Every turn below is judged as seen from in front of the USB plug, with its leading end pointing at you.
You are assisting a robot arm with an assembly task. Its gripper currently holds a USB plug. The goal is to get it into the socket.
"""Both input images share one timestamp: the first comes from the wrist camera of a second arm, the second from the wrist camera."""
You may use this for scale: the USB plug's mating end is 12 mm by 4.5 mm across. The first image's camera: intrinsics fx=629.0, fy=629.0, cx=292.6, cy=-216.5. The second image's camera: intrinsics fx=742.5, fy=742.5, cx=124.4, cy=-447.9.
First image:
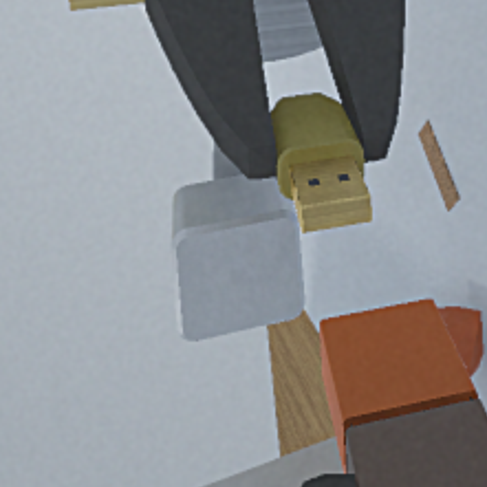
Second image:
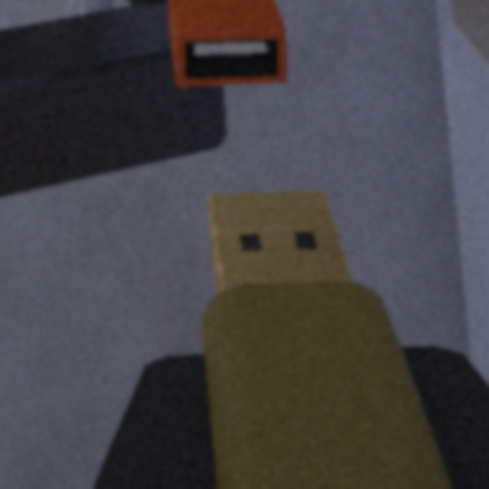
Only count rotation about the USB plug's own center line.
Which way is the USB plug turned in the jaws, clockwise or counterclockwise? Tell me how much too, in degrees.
0°
